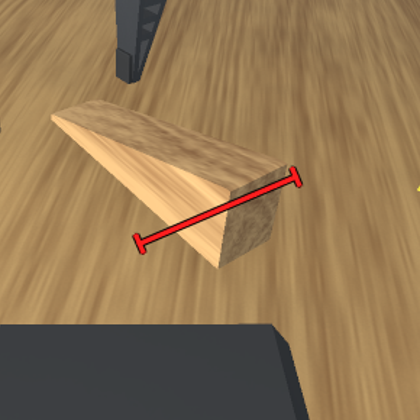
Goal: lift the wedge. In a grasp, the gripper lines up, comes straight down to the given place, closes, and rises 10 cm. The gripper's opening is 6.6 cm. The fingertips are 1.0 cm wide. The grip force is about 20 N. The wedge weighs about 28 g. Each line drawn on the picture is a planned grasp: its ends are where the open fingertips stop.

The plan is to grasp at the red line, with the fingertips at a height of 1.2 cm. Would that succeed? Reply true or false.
true
